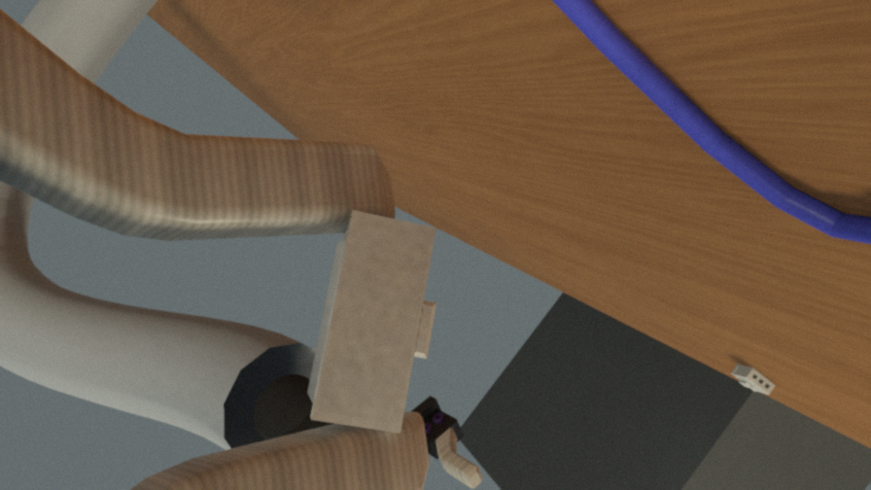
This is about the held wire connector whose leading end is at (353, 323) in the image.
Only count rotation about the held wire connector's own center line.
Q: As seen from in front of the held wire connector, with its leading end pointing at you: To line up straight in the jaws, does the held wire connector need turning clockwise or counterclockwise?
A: clockwise

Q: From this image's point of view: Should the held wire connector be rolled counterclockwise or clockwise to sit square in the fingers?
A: counterclockwise

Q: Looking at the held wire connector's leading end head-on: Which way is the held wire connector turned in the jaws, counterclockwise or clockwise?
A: counterclockwise

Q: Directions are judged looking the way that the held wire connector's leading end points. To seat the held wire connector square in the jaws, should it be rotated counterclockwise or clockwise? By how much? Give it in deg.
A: counterclockwise, 18.2 degrees
